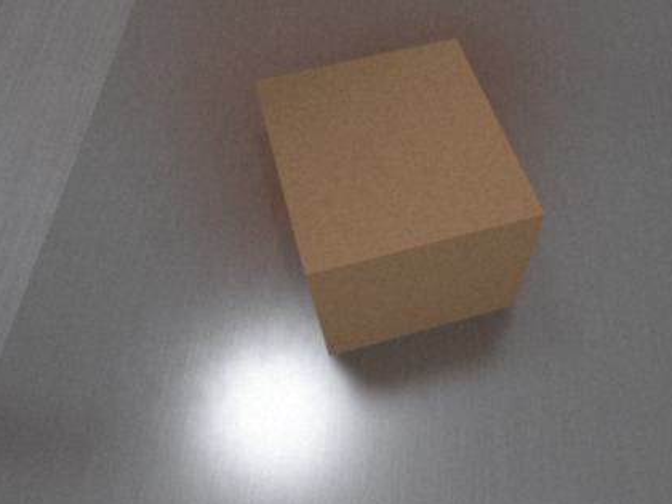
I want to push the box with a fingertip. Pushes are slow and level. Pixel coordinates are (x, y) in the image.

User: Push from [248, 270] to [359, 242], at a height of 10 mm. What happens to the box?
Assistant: It slides along with almost no turn.
